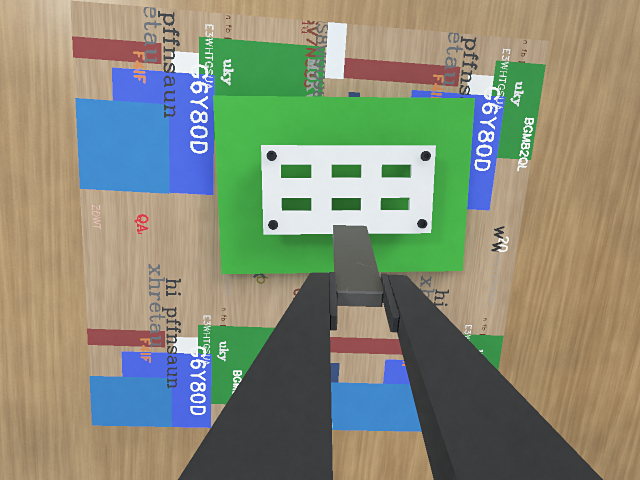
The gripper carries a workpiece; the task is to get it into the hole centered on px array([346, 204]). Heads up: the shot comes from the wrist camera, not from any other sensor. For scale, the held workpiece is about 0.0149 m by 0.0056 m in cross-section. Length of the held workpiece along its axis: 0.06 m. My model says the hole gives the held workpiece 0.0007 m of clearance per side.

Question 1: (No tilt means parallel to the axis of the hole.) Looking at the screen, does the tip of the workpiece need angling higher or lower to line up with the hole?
Lower
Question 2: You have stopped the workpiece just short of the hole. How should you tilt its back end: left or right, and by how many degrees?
Right, 4°
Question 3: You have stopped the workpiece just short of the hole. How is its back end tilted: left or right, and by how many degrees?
Left, 4°
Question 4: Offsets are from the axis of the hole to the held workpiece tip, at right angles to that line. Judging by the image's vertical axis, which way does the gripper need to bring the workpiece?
Up
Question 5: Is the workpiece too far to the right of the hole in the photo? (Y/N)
N
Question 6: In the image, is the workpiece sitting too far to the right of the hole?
No
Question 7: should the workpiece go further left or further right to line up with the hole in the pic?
further right
